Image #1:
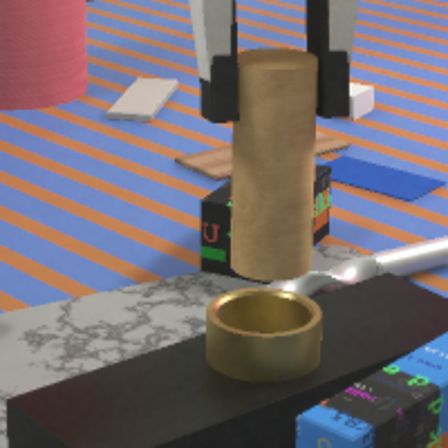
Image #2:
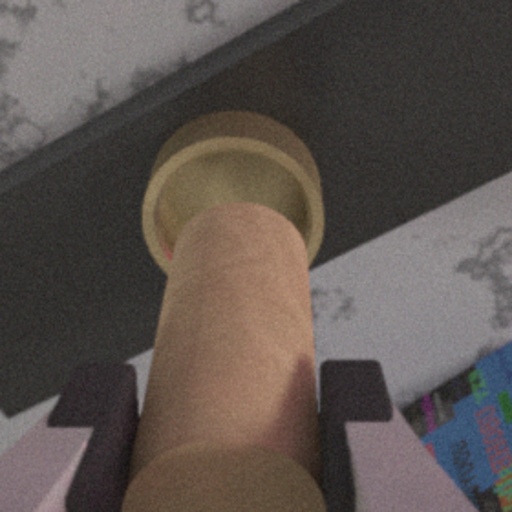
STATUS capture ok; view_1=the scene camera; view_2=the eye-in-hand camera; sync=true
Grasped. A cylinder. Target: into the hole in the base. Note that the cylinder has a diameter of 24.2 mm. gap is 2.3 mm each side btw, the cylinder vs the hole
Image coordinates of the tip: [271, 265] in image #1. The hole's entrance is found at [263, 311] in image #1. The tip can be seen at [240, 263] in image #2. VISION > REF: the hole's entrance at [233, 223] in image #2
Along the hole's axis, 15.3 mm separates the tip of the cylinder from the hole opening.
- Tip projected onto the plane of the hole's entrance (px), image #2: [242, 226]
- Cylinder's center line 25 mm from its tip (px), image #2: [235, 339]
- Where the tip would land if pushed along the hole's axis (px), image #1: [270, 311]

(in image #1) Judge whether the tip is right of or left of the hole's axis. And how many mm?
2 mm right

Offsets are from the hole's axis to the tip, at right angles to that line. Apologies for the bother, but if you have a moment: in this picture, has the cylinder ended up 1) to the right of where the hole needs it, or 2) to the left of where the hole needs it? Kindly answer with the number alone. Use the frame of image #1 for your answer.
1
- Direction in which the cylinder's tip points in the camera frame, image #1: [0.00, 0.96, 0.29]
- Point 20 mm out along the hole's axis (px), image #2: [229, 273]
